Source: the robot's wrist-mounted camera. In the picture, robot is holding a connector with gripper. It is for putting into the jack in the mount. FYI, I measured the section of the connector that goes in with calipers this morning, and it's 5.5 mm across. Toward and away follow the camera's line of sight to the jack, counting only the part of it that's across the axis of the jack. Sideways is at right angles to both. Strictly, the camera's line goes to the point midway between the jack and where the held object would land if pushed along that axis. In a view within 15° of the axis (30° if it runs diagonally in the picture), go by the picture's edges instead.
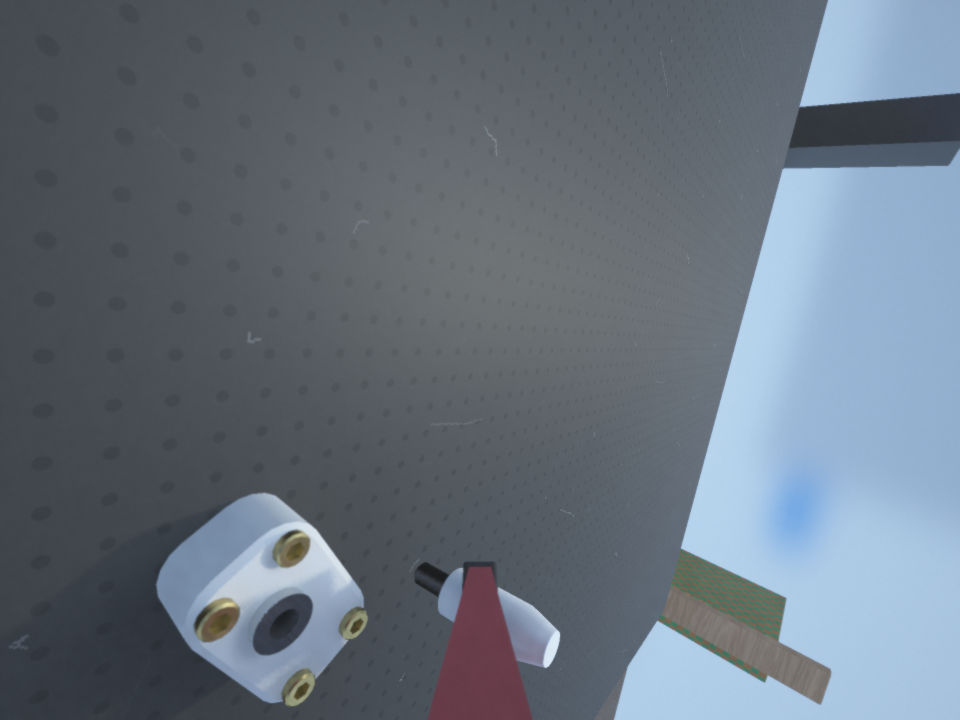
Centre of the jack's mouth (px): (284, 623)
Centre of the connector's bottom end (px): (419, 571)
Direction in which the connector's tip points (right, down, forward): [-0.81, -0.16, 0.57]
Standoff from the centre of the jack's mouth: 0.3 mm
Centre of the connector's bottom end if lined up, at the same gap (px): (285, 624)
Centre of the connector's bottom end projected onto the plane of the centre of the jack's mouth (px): (418, 571)
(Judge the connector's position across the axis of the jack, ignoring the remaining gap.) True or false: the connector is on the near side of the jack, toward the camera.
False
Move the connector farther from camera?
No
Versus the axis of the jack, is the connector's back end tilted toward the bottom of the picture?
No
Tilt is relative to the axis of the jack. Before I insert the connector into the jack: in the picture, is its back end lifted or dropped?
Lifted
